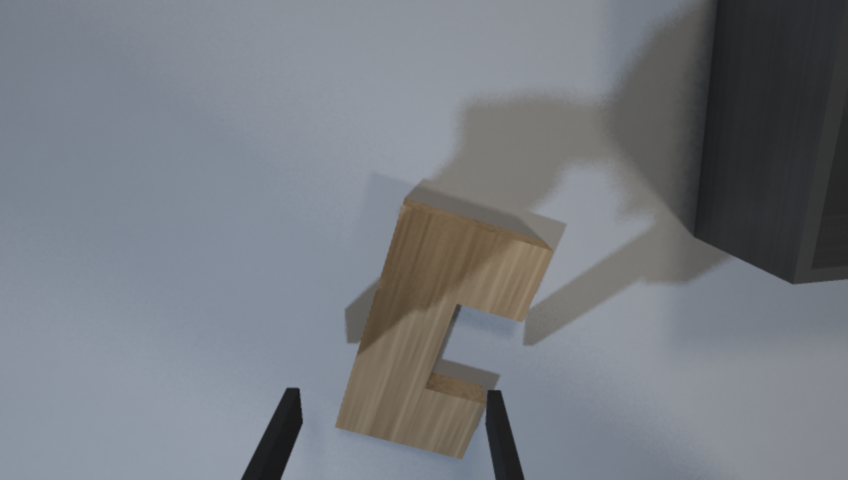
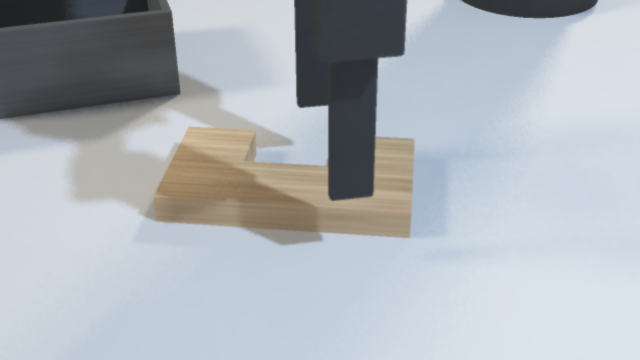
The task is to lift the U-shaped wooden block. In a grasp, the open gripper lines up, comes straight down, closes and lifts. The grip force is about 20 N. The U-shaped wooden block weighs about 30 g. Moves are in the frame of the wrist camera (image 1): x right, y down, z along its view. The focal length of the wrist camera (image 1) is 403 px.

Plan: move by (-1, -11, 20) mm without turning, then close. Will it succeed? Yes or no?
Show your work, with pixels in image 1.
Open fingertips: (315, 356) and (475, 358)
Their height above the table: 5 mm
Way in: clear.
The fingers overlap it by 7 mm from their tips.
Width at the pads: 34 mm
Once gripped, the pads press on it about 10° from head-on.
Weight: about 30 g
Center of mass: (427, 335), 17 mm horizontally from the middle of where it's gripped
The pads can hold that.
Answer: Yes
